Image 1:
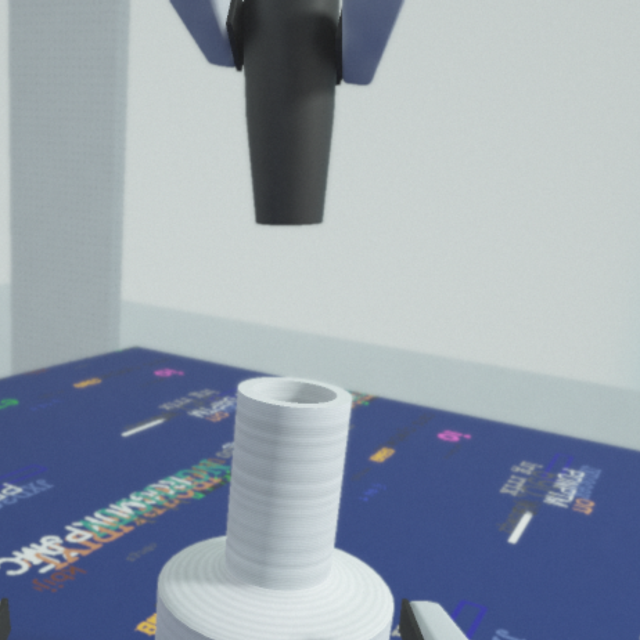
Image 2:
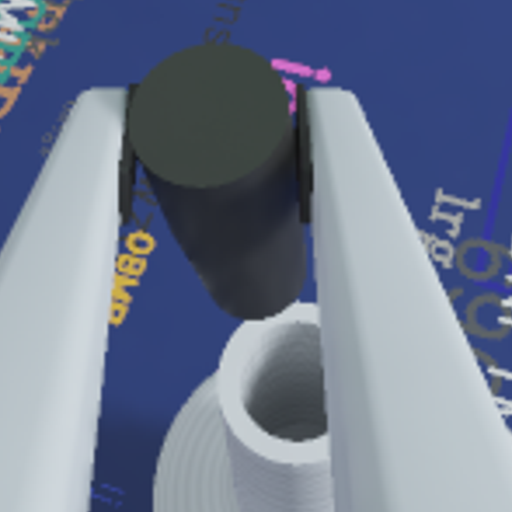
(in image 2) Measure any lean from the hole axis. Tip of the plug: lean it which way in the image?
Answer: Left
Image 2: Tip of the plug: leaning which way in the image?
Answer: Right
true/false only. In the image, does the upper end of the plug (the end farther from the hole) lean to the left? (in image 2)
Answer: true
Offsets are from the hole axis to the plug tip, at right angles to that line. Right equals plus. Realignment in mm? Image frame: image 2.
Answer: 4.4 mm
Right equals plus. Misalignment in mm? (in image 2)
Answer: -4.4 mm
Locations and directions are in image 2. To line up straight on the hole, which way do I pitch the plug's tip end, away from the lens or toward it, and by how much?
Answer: Toward the lens, 2°
